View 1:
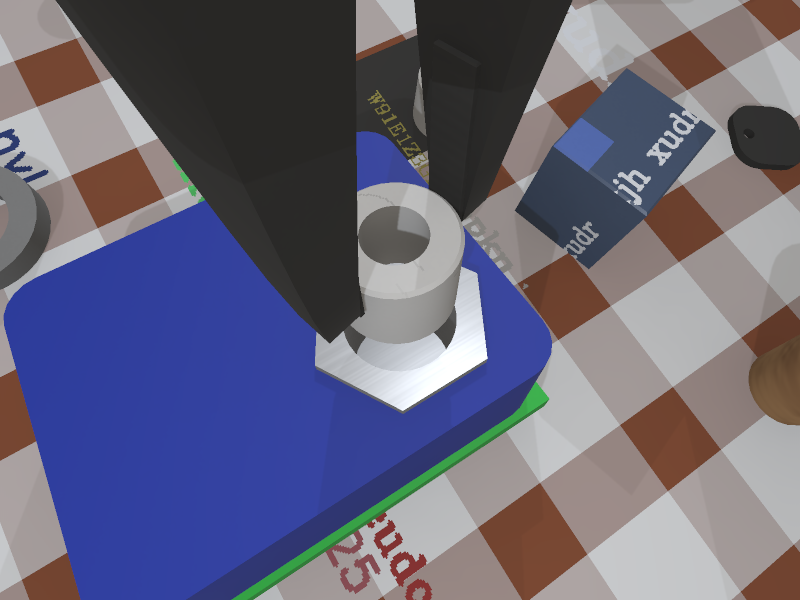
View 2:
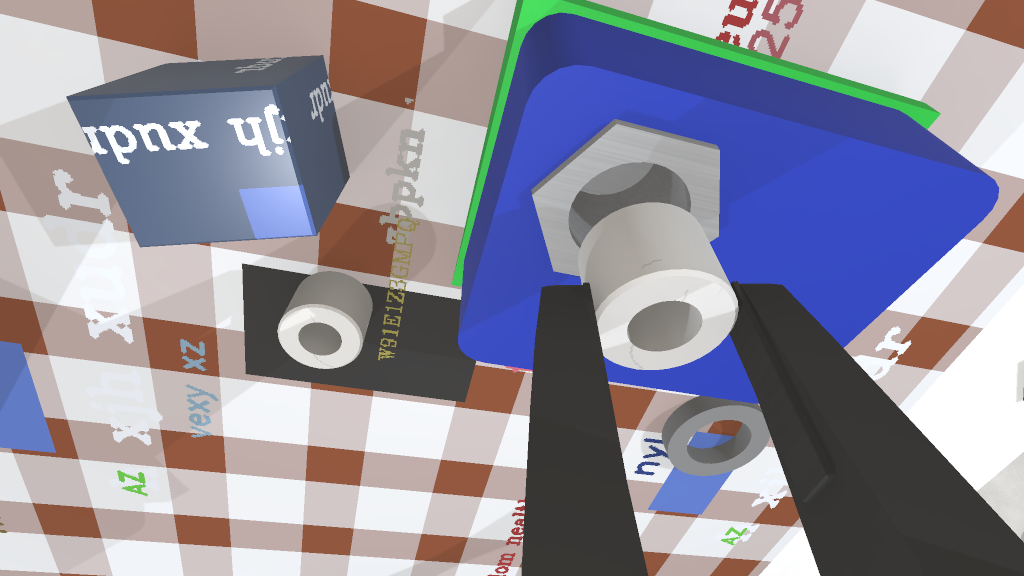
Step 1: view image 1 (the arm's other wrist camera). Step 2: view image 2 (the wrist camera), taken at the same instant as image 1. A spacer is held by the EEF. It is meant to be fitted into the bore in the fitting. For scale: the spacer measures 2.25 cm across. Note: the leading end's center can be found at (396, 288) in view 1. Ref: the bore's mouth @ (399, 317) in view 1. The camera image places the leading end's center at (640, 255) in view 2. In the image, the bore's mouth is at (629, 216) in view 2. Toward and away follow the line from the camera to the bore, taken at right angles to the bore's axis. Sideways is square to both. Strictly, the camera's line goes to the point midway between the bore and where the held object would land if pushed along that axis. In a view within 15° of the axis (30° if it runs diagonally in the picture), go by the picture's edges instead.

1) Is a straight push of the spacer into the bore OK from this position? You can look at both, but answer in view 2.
Yes. It's lined up and straight, so push it straight in.
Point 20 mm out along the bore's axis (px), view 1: (396, 266)
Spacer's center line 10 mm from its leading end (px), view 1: (395, 260)
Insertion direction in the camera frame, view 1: [0.02, 0.48, 0.88]
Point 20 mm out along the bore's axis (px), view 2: (651, 286)
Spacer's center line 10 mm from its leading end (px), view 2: (653, 293)
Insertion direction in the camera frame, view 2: [-0.02, -0.68, 0.73]
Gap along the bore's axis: 11.6 mm
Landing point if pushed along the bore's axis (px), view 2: (628, 217)
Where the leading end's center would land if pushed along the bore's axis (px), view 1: (398, 316)
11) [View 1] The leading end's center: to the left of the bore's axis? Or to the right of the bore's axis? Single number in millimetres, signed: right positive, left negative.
-0.2
